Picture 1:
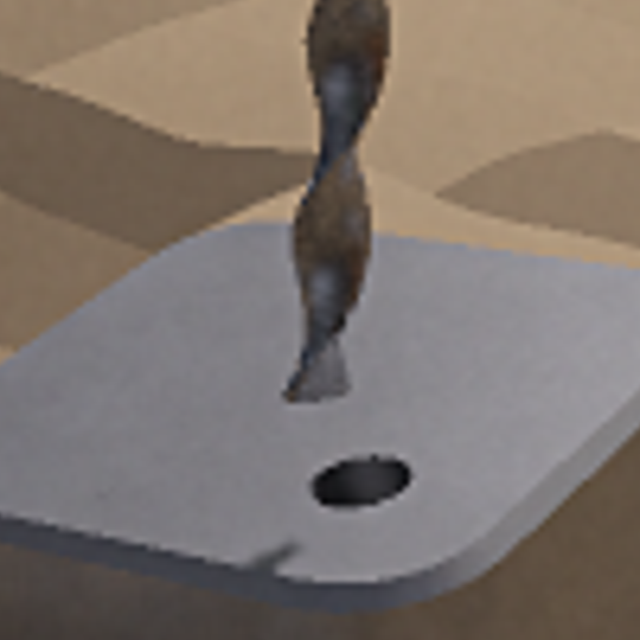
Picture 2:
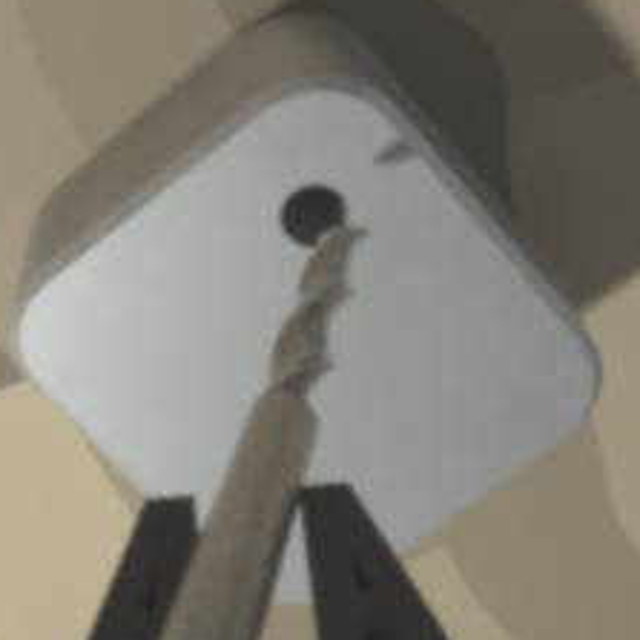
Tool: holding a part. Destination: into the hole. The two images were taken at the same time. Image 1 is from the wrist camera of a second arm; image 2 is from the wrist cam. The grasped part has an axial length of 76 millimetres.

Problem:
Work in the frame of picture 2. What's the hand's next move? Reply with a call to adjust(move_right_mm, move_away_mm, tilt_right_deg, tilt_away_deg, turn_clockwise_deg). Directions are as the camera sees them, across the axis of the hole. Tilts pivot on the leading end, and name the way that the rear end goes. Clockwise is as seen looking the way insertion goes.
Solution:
adjust(-3.0, 1.3, 14, 6, 0)

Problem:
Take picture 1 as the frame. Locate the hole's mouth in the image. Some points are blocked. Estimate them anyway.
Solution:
(360, 481)

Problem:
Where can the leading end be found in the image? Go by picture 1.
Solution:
(317, 393)

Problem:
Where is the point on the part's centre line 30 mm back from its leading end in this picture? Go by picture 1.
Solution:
(348, 40)

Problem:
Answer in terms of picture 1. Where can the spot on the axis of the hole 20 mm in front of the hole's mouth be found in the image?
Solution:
(319, 269)

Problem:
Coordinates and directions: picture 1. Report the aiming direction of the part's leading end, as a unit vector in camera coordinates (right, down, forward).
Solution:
[-0.12, 0.83, 0.54]

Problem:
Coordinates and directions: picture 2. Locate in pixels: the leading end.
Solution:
(345, 236)

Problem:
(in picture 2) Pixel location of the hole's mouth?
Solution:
(314, 216)

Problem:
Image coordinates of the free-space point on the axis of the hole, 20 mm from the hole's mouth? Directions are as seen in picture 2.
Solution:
(333, 291)

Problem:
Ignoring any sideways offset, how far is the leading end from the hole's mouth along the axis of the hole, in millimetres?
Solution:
10.2 mm

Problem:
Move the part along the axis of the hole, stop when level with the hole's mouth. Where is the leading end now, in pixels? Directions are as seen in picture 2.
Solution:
(334, 201)

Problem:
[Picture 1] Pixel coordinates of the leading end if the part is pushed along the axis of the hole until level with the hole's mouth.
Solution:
(338, 500)
